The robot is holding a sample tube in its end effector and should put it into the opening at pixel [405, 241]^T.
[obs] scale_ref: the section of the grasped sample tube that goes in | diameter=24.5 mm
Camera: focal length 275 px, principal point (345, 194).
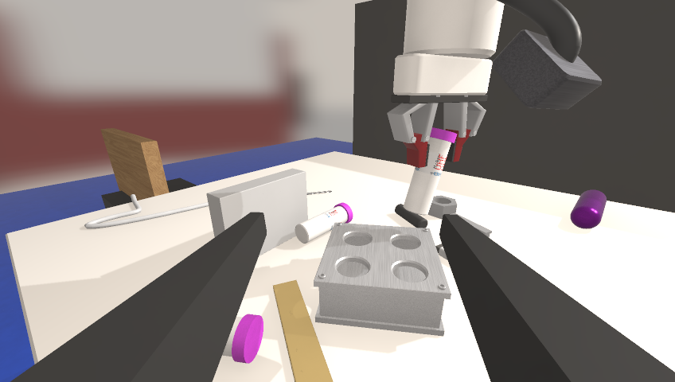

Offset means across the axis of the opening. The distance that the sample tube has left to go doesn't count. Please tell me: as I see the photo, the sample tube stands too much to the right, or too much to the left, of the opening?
Too much to the right

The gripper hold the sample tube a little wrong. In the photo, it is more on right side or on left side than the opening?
Right side

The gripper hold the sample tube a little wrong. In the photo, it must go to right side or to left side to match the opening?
Left side

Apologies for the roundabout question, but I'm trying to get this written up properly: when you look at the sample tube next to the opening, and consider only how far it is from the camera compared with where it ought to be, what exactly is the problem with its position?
It's too far from the camera

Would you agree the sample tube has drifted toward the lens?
No

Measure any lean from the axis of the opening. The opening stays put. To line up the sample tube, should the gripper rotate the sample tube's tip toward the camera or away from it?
Rotate the tip 11° away from the camera.

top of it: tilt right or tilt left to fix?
left

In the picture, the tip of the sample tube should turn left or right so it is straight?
right
